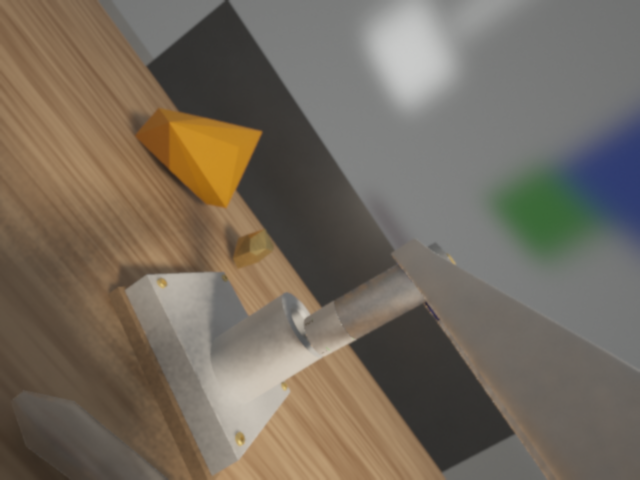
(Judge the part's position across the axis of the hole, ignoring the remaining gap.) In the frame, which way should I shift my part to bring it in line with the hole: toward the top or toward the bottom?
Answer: top

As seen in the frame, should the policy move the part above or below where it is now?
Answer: Above

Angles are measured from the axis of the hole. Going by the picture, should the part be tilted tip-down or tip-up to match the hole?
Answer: tip-down

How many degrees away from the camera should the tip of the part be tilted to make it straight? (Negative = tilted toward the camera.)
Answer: -5°

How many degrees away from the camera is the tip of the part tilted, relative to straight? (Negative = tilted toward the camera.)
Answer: 5°

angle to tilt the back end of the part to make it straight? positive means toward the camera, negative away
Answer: -5°

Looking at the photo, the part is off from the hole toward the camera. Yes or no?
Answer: Yes

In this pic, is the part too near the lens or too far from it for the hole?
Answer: Too near

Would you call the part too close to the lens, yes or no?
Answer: Yes
